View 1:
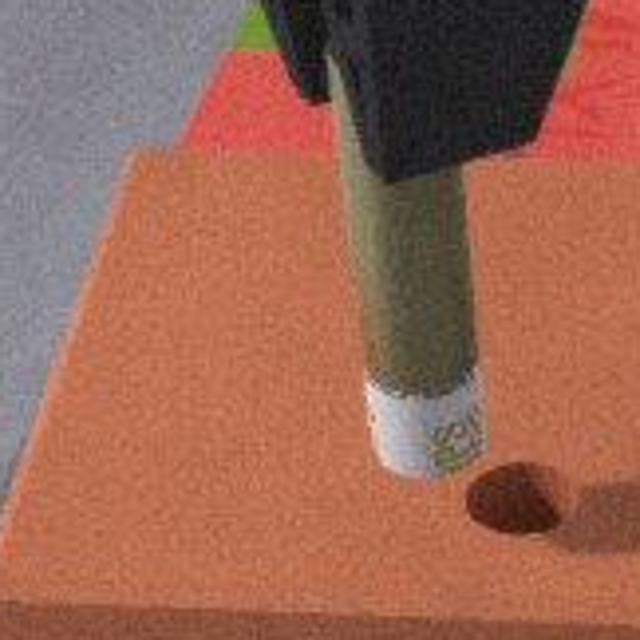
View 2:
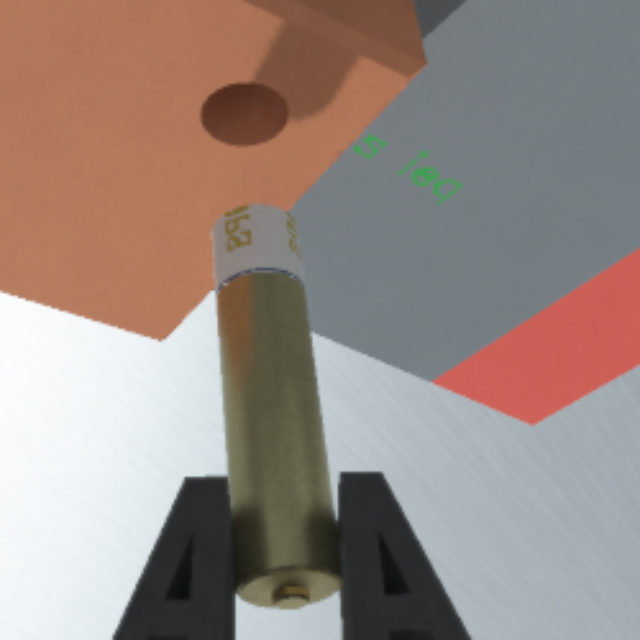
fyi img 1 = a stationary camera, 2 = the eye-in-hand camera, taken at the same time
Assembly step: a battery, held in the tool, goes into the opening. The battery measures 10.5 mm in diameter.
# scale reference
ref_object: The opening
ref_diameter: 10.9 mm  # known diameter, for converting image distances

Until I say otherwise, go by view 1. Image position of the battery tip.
[430, 443]
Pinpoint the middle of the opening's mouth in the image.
[522, 498]
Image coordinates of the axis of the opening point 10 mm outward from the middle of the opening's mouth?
[517, 414]
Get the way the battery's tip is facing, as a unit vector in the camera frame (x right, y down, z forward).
[0.04, 0.73, 0.68]
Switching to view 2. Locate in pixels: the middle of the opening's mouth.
[244, 115]
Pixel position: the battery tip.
[254, 228]
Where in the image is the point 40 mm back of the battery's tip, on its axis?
[285, 549]
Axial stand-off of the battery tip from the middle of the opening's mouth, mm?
10.6 mm
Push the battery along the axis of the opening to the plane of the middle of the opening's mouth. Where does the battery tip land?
[250, 166]
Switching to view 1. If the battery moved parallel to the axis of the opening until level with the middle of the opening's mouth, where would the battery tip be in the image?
[436, 532]
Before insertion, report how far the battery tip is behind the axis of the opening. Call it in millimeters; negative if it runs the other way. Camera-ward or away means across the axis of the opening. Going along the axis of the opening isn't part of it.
-4.2
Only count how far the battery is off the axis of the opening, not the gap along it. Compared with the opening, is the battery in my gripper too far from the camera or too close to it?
It's too close to the camera.
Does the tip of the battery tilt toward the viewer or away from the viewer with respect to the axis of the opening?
away
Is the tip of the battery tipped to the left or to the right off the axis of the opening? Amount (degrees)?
right, 1 degree
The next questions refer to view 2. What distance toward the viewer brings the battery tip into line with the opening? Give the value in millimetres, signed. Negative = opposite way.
+9.3
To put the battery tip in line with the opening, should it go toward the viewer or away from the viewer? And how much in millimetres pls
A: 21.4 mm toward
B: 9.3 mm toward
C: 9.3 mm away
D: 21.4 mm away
B
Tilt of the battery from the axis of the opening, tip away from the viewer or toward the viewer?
toward
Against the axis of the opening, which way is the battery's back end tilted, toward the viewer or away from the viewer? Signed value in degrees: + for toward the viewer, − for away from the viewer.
-2
